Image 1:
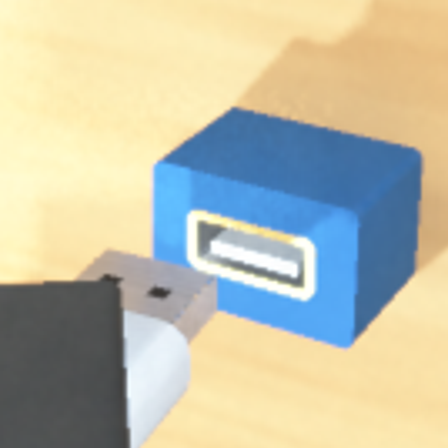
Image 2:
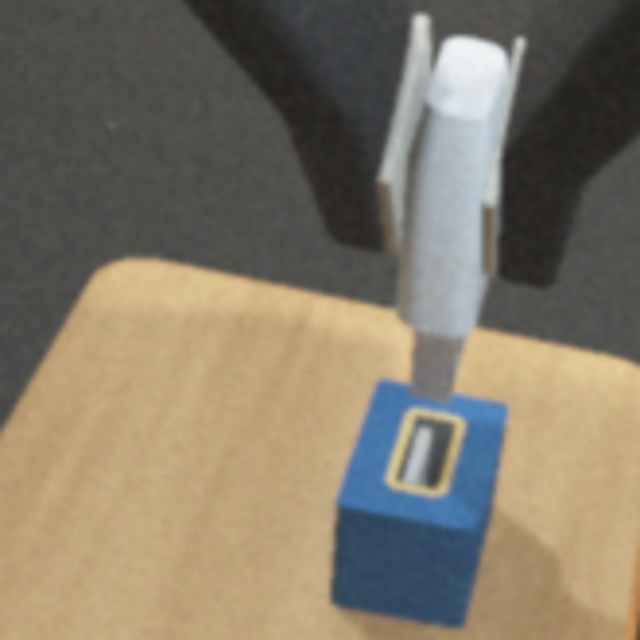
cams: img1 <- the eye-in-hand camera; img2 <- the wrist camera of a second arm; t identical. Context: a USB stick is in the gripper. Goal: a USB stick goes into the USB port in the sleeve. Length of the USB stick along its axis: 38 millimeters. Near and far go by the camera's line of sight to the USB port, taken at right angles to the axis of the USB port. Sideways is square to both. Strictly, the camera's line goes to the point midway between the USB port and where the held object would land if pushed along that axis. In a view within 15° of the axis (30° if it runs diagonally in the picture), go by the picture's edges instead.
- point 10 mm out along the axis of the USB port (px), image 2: [434, 383]
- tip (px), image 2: [438, 365]
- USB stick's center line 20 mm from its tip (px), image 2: [452, 224]
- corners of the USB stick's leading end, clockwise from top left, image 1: [106, 246], [217, 272], [217, 313], [107, 285]
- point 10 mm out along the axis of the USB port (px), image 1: [200, 298]
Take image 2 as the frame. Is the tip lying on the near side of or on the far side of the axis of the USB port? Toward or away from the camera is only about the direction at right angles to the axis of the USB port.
far side
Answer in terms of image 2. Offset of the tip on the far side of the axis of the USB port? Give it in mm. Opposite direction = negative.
5.3
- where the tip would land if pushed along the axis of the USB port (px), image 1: [203, 243]
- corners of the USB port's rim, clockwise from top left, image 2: [415, 413], [457, 422], [438, 491], [393, 482]
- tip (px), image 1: [161, 279]
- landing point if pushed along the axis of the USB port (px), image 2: [432, 422]
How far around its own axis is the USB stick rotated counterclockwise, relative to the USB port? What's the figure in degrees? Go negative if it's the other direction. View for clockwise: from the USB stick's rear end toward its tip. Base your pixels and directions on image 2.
0
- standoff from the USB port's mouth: 8.3 mm
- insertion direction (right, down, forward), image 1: [0.53, -0.35, 0.77]
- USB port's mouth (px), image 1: [250, 253]
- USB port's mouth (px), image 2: [426, 451]
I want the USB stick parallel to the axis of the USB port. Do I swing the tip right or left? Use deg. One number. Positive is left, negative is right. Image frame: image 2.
1
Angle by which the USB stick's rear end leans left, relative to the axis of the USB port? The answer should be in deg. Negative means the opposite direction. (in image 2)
1
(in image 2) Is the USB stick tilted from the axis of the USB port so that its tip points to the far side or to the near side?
far side
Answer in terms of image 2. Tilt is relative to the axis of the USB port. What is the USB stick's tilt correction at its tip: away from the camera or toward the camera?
The tip needs 5° toward the camera.
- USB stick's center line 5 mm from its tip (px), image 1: [138, 303]
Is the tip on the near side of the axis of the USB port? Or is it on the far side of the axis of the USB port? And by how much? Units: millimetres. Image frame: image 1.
3.7 mm to the far side
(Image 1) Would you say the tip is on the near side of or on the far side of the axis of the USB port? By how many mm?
3.7 mm to the far side
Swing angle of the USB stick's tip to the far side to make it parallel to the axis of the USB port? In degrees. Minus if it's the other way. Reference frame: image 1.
-3
